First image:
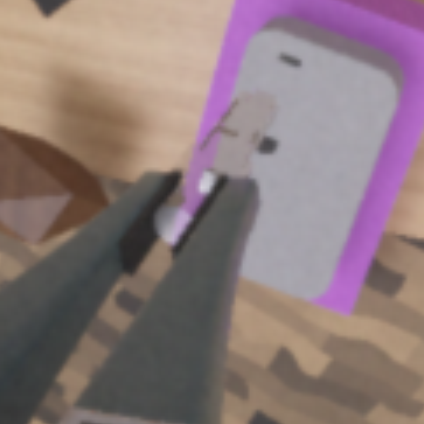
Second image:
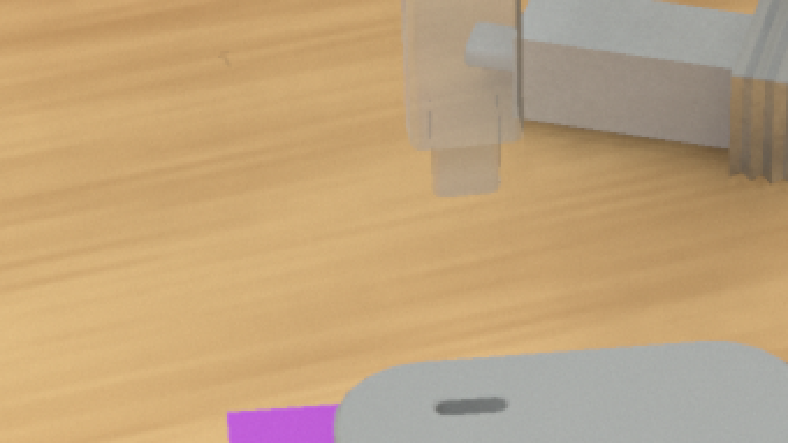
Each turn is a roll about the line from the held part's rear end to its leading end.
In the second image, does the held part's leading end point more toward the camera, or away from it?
Away
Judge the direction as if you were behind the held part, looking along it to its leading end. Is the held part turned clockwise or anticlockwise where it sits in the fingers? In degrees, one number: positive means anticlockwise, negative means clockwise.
-18
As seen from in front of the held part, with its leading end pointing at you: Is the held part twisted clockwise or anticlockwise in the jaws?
Anticlockwise
